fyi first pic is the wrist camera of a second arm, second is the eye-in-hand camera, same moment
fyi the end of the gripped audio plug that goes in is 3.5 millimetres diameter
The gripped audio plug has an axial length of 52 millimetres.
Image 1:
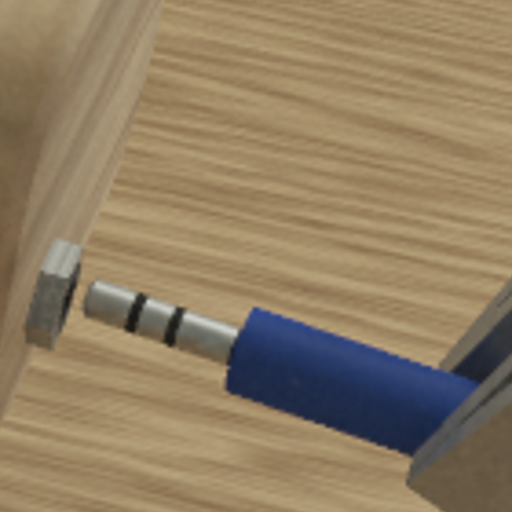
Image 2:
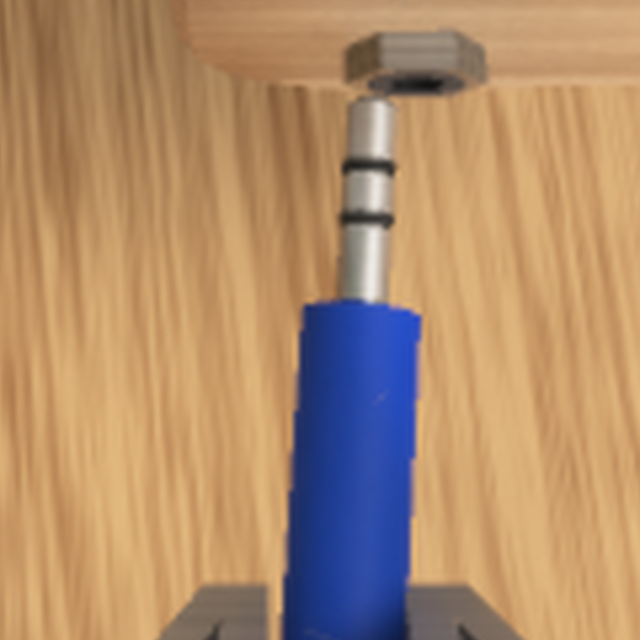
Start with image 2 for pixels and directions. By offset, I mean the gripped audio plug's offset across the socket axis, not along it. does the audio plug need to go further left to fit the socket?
no
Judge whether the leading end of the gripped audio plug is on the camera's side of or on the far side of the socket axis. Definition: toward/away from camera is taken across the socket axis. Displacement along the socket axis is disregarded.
Camera's side
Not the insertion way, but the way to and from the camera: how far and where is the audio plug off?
4 mm too close to the camera
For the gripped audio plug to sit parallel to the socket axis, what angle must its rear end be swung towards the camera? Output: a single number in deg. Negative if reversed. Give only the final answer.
-1.8
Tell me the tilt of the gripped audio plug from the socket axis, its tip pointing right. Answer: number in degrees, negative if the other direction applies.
4.7
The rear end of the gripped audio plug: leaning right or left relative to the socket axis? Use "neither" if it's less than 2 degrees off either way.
Left
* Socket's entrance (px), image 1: (67, 299)
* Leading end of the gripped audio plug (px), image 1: (87, 296)
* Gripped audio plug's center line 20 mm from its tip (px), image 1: (307, 372)
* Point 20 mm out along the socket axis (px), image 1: (286, 366)
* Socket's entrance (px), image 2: (416, 84)
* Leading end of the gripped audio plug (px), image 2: (372, 101)
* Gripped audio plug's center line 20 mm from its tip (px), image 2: (355, 409)
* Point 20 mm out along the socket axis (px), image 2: (427, 385)
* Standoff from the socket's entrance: 2 mm
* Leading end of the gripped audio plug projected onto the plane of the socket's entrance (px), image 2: (372, 71)
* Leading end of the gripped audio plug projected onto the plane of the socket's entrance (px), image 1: (64, 289)
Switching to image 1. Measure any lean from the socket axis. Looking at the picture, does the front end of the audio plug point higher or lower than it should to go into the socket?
higher
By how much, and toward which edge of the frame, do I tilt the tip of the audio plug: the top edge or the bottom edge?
1.9° toward the bottom edge
